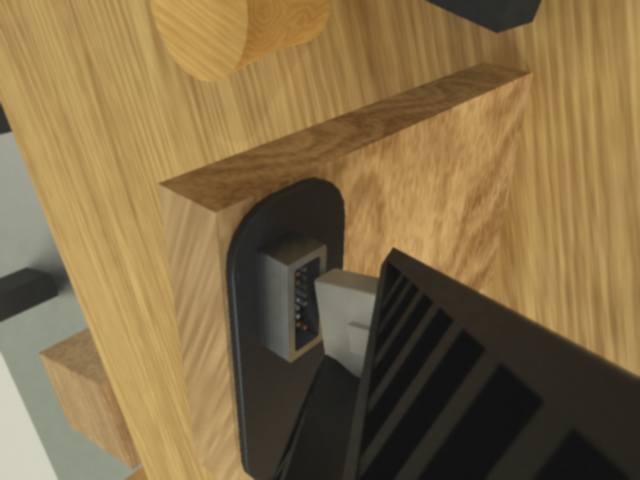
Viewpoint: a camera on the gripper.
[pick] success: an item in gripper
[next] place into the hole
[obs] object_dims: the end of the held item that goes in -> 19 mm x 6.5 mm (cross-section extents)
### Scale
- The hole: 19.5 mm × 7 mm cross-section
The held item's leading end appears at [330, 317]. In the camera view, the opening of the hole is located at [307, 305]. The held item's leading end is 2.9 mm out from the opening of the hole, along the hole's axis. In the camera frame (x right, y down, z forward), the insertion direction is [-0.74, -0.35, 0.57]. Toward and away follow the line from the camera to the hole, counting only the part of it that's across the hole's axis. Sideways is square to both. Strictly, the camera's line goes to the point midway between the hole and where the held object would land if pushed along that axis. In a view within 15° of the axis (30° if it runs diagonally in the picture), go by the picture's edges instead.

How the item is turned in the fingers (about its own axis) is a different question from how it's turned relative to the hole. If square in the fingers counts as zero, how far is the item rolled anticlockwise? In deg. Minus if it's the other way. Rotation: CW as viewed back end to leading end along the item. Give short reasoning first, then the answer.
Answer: Across its leading end, its midline runs from [324, 273] to [336, 359]
Square in the fingers, that would run from [339, 269] to [321, 365]
So it's rolled about 27° anticlockwise
Final answer: +27
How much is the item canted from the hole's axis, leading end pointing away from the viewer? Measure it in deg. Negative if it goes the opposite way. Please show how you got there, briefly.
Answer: If it were straight, the item would be seen about 60° from end-on
It's seen about 51° from end-on
Its back end leans 60 - 51 = 9° toward the viewer, so its leading end points away from the viewer
Final answer: +9
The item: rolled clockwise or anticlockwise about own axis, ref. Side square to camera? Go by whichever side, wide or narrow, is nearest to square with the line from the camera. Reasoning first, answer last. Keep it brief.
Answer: Across its leading end, its midline runs from [324, 273] to [336, 359]
Square to the camera, that would run from [343, 271] to [317, 364]
So it's rolled about 35° anticlockwise
Final answer: Anticlockwise
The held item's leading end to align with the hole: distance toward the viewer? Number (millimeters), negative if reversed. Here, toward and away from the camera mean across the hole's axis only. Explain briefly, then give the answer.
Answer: Leading end at [330, 317], hole at [307, 305]
Gap along the axis ≈ 2.9 mm
Pushed straight in, it lands at [319, 311]
Its miss has a component of 13.8 px away from the viewer
Scale that way ≈ 2.72 px/mm
Offset = 13.8 / 2.72 = 5.1 mm
Final answer: +5.1
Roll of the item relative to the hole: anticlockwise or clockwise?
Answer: Clockwise
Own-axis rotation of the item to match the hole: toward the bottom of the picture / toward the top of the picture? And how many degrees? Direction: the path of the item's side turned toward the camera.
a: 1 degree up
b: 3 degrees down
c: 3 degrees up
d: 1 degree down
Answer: b
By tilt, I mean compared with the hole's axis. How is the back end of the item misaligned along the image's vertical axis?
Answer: Tilted up
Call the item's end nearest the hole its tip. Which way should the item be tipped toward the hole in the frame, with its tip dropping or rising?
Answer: rising
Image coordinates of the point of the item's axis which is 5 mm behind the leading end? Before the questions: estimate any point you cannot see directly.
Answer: [350, 323]
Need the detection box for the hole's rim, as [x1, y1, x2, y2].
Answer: [294, 255, 320, 352]
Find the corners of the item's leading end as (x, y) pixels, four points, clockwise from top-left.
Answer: [312, 279], [335, 267], [346, 352], [326, 367]
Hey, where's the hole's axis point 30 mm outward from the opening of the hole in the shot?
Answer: [441, 381]
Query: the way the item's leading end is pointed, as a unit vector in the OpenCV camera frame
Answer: [-0.74, -0.13, 0.66]
